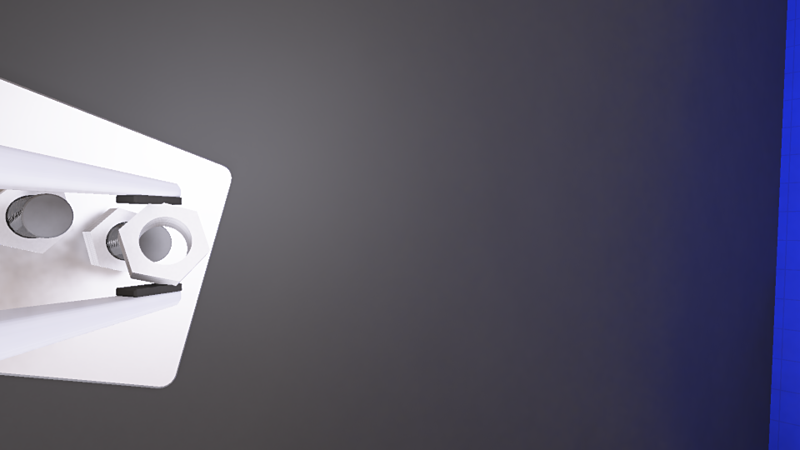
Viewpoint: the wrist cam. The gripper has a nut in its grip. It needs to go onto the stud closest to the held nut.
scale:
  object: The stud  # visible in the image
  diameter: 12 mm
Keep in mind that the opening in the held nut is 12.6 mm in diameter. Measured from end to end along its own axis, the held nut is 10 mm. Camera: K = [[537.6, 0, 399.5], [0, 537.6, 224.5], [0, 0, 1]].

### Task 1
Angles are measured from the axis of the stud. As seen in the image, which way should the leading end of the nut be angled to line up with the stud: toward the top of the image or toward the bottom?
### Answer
top
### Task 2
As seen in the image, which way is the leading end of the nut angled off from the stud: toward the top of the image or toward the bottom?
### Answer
bottom
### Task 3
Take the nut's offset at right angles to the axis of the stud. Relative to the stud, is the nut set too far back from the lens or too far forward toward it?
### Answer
Too far forward toward the lens, 1.5 mm.
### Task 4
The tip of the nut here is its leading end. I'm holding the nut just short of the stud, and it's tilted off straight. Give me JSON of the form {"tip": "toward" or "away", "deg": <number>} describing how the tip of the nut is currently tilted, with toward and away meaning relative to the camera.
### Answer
{"tip": "away", "deg": 16}
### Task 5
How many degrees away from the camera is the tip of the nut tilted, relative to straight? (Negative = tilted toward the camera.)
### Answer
16°
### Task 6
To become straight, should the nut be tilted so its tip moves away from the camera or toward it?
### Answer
It should be tilted so its tip moves toward the camera.
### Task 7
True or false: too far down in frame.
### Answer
True
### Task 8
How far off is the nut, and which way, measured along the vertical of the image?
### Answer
1.4 mm toward the bottom
